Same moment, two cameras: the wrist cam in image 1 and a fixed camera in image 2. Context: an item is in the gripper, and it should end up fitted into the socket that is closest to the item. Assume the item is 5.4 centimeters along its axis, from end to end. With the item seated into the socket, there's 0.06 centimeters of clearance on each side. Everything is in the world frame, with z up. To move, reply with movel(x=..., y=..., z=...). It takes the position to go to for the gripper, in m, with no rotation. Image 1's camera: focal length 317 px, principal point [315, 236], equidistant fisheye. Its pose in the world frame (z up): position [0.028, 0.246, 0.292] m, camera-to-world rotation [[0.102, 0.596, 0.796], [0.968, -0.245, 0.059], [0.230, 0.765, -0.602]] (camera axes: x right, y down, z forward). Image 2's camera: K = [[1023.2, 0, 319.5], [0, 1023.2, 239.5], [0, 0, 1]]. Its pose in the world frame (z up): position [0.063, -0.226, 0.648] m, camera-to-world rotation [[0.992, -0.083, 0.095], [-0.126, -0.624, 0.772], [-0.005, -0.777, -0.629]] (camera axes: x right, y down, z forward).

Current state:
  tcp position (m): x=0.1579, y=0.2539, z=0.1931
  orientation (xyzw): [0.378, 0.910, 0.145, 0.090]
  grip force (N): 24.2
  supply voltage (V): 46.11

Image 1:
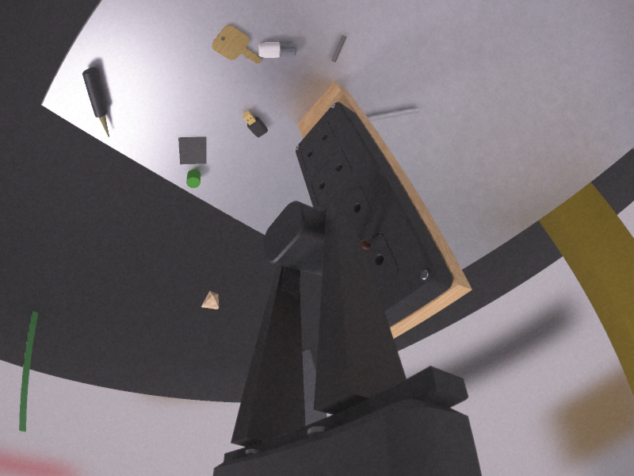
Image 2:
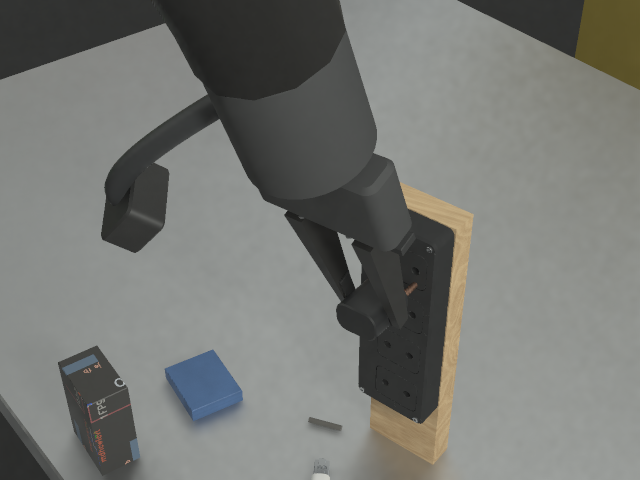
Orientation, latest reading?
[0.378, 0.910, 0.145, 0.090]
